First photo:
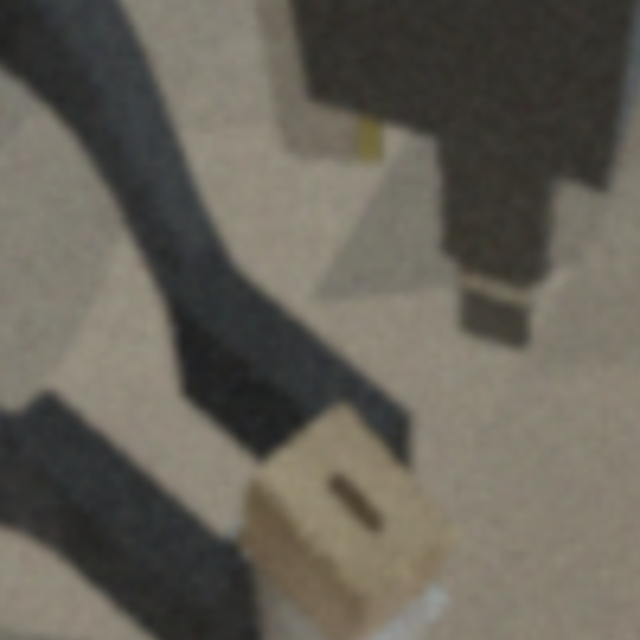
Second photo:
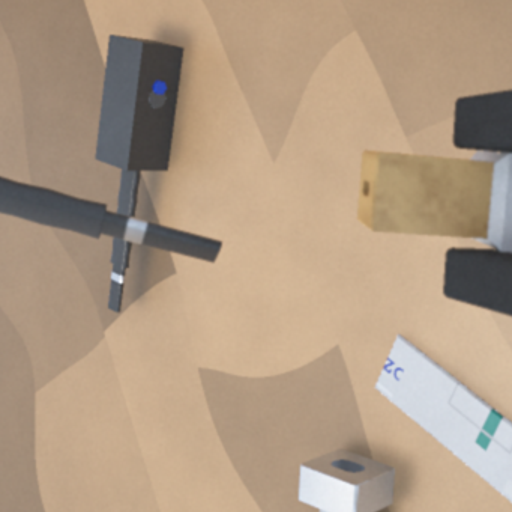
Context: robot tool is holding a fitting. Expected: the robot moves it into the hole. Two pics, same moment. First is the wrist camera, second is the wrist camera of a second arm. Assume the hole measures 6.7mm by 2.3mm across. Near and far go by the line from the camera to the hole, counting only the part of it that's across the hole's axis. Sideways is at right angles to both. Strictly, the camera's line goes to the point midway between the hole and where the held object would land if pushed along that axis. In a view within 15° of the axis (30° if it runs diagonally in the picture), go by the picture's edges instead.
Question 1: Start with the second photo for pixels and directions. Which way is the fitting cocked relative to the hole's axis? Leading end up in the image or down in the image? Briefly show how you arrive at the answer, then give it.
Leading end at [218, 252]
20 mm back along its center line: [77, 215]
If it were straight, that would be at [73, 243]
The difference has a component of 28.8 px up in the image
At about 7.1 px/mm, that's 28.8 / 7.1 = 4.1 mm
Its back end leans asin(4.1 / 20) = 12° that way, so its leading end points down in the image
Answer: down

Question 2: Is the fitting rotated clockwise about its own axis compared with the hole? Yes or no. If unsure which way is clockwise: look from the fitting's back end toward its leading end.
no

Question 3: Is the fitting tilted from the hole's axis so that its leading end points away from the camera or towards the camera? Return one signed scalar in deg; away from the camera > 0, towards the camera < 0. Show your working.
If it were straight, the fitting would be seen about 91° from end-on
It's seen about 86° from end-on
Its back end leans 91 - 86 = 5° towards the camera, so its leading end points away from the camera
Answer: +5

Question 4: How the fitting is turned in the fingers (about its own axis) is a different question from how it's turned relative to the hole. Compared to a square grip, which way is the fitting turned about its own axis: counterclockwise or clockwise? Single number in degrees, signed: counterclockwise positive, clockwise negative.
-17

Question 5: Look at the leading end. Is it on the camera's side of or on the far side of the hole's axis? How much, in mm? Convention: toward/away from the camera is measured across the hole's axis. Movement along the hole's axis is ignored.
1.4 mm to the far side

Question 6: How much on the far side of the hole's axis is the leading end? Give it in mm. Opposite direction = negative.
+1.4
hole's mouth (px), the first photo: [356, 503]
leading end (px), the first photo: [494, 334]
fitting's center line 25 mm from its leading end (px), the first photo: [497, 207]
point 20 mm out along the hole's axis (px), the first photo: [390, 415]
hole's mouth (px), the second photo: [366, 188]
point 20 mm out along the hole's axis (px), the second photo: [230, 177]
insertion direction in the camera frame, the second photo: [0.97, 0.07, 0.24]
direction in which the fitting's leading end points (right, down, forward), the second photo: [0.91, 0.27, 0.31]
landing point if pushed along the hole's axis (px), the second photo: [359, 260]
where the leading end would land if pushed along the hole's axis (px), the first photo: [448, 433]

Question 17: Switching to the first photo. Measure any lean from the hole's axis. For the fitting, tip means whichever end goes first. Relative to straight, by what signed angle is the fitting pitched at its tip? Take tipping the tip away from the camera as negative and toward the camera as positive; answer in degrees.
-9°

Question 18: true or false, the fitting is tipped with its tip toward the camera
false
